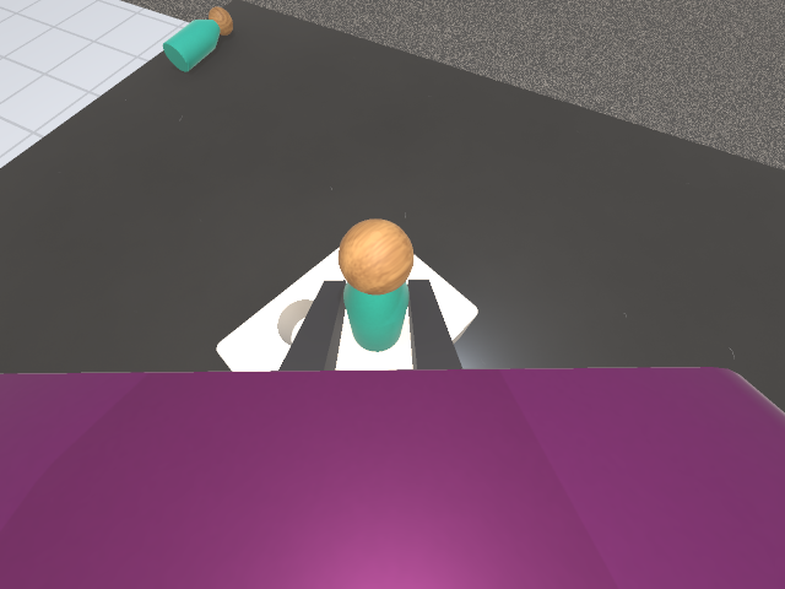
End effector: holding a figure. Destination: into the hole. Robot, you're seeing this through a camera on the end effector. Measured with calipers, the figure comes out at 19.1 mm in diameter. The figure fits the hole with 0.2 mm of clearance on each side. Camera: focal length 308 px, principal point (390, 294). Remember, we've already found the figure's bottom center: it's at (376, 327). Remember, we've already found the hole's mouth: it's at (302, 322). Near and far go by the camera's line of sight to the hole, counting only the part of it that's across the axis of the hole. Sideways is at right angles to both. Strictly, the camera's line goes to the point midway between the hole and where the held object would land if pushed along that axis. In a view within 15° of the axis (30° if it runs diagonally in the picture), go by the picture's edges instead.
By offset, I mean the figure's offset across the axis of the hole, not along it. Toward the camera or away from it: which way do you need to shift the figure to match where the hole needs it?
Away
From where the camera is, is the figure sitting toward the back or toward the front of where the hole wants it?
front
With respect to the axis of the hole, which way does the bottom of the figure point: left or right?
Left
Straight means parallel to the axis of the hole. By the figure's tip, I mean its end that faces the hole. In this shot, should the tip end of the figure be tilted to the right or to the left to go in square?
It should be tilted to the right.
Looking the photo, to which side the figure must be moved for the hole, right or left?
Left
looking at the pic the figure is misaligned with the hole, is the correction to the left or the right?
to the left
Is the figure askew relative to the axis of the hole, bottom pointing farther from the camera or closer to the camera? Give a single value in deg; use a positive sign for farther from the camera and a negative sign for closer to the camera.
1
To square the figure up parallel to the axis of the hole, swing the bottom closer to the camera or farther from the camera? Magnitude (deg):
1 degree closer
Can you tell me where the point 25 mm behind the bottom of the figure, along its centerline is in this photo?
(376, 303)
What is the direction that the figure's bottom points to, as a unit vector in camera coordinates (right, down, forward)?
[-0.04, 0.40, 0.92]
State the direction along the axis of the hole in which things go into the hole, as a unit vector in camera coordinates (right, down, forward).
[0.00, 0.40, 0.92]
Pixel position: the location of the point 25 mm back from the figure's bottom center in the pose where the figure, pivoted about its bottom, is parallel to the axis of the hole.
(373, 303)
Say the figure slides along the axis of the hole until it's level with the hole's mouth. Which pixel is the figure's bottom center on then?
(376, 328)
